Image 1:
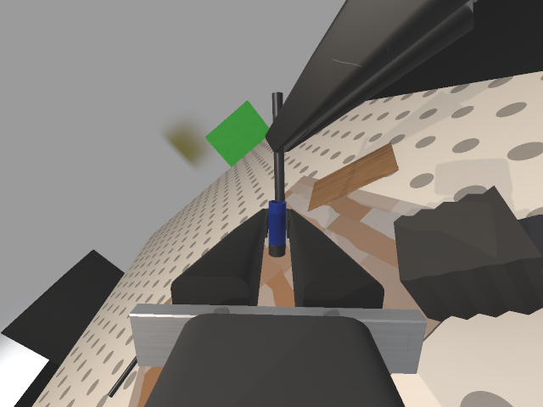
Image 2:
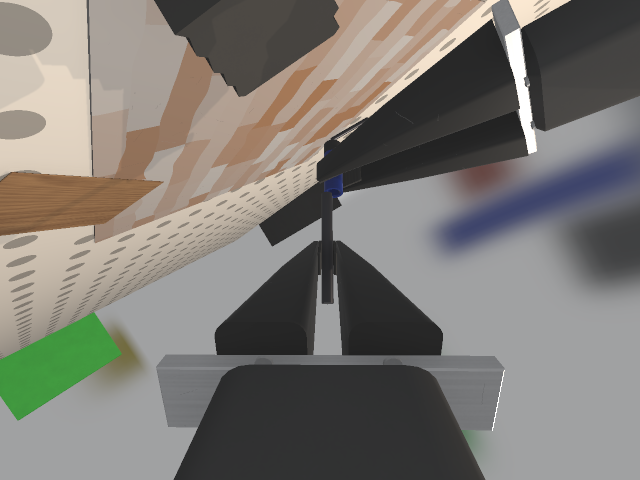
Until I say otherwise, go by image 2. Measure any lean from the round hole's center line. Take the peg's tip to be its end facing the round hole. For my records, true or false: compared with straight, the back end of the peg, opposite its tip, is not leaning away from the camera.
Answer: False
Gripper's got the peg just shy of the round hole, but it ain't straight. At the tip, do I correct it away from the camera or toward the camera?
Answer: Away
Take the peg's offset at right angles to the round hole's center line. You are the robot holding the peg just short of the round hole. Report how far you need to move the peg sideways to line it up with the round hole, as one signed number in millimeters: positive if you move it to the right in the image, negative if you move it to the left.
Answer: +4.8 mm
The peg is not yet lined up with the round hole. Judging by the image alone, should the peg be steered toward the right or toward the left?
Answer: Toward the right
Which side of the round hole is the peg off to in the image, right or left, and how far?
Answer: Left, 4.8 mm
